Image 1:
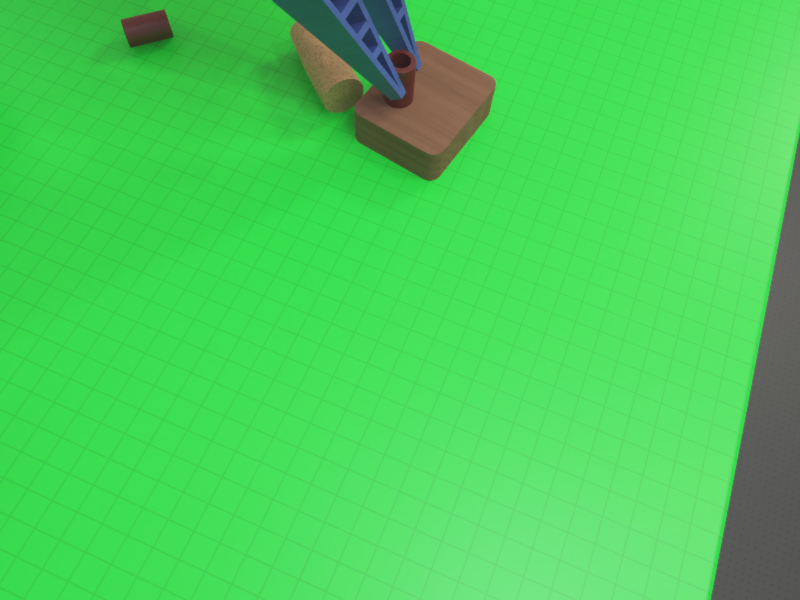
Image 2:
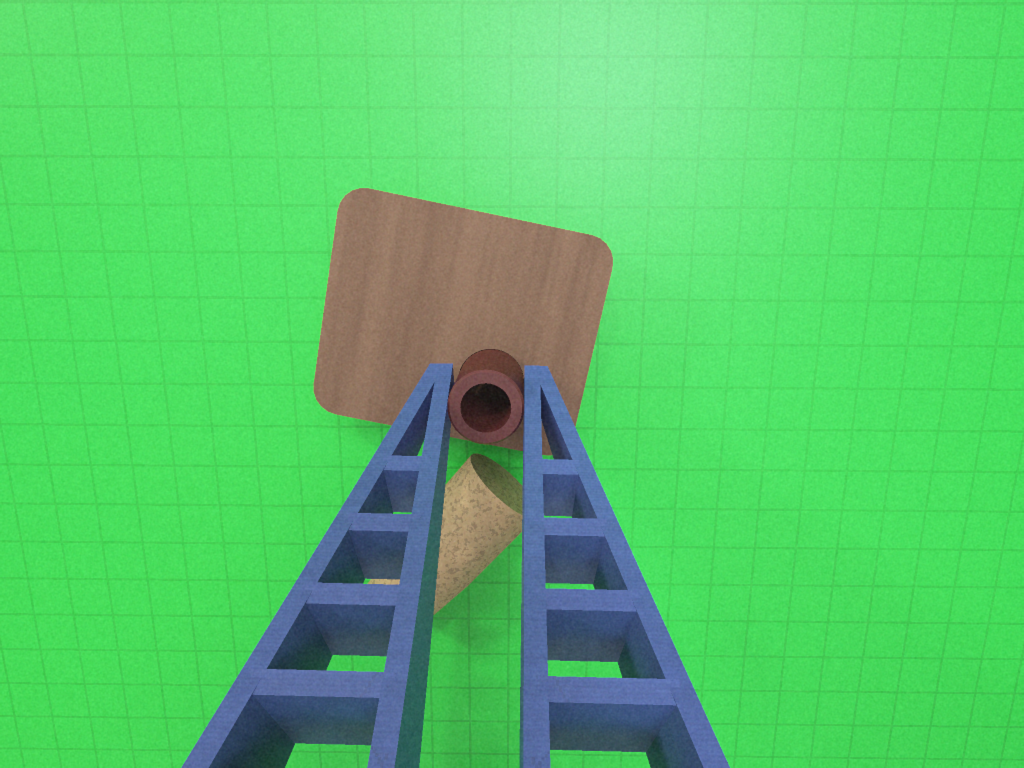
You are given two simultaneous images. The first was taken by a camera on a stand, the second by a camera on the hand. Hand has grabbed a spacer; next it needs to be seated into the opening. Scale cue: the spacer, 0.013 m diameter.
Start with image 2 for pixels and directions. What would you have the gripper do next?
It's lined up and straight, so slide it straight in.
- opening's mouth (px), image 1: (398, 96)
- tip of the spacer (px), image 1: (398, 96)
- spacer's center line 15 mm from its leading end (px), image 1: (400, 71)
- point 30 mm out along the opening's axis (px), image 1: (401, 43)
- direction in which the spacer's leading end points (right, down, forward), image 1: [-0.05, 0.44, 0.89]
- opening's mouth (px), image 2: (491, 381)
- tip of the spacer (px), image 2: (491, 381)
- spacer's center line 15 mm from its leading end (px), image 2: (487, 399)
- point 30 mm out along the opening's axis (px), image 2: (482, 422)
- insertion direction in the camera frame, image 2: [0.01, -0.22, 0.98]
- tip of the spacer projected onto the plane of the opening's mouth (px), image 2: (491, 381)
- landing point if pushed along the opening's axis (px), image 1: (398, 97)
